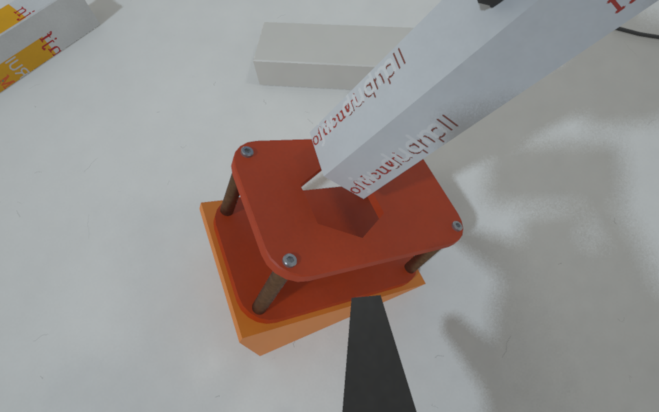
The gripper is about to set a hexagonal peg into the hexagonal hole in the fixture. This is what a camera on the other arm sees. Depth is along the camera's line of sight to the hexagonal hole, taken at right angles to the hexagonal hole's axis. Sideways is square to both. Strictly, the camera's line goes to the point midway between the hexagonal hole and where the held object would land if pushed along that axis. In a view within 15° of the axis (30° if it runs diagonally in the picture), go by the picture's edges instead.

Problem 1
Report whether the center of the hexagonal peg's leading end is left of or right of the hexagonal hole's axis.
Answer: Left
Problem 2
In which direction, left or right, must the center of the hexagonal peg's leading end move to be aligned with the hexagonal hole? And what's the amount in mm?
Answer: Right, 6 mm
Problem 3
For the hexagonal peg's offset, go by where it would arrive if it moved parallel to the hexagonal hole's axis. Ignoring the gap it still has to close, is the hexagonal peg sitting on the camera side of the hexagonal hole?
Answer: No
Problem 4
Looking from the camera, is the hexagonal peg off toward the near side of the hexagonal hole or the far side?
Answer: Far side
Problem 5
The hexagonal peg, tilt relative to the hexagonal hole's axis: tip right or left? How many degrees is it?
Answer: Left, 15°
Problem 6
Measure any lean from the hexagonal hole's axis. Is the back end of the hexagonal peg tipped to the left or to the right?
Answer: right
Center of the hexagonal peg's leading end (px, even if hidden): (347, 157)
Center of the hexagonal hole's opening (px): (343, 199)
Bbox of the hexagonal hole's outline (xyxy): [302, 165, 381, 236]
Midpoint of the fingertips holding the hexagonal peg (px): (533, 6)
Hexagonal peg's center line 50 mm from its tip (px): (479, 48)
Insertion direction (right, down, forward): [-0.38, 0.57, 0.73]
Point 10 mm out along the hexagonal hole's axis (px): (356, 180)
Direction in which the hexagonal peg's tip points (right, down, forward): [-0.58, 0.42, 0.70]
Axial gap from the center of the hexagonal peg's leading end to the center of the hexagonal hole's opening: 11 mm
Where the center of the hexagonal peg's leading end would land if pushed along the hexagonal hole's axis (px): (333, 179)
